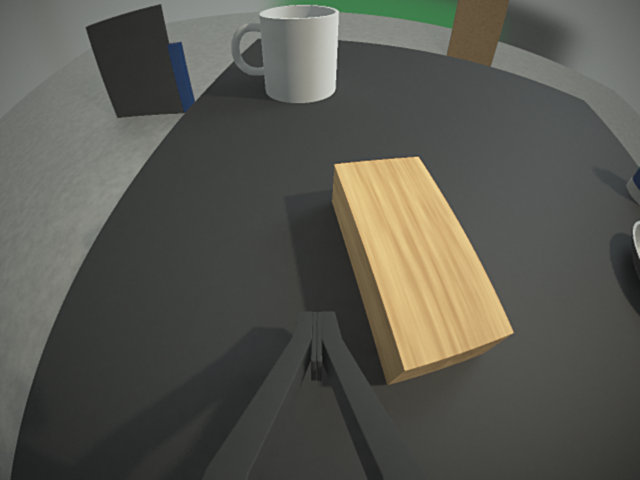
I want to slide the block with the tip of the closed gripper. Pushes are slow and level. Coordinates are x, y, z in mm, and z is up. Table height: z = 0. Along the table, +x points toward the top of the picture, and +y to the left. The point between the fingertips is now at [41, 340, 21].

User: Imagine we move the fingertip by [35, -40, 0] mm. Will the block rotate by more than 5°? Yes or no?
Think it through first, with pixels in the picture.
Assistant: The push goes from [316, 321] to [391, 261].
In the picture, it goes mostly right.
The center of mass is at [409, 255]. Projected to the push's height, it's at [410, 251].
The push's line passes through the center of mass.
Pushing right, through the center of mass, slides it with almost no turn.
Answer: No

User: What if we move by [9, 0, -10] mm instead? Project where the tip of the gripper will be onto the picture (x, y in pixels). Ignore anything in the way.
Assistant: [316, 312]

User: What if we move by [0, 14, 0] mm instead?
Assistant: [287, 320]

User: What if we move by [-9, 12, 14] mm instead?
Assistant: [289, 328]
